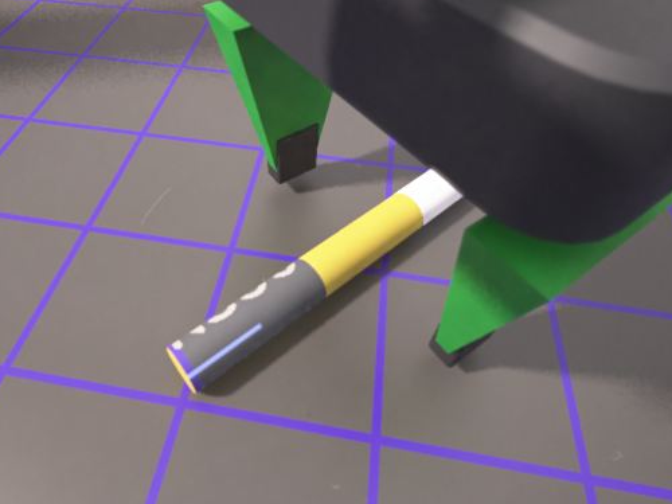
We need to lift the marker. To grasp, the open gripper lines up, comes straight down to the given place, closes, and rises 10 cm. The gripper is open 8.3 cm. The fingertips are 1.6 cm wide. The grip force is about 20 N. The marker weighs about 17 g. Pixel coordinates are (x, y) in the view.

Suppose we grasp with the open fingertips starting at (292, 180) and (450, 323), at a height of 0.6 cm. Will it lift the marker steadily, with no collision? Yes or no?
Yes
